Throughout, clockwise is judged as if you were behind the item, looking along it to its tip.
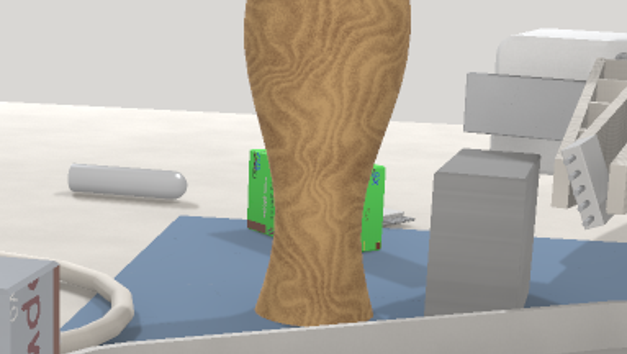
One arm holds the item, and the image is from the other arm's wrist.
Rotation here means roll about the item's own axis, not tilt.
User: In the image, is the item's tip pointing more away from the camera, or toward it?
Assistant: toward

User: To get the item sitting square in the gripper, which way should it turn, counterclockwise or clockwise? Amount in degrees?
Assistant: counterclockwise, 22°
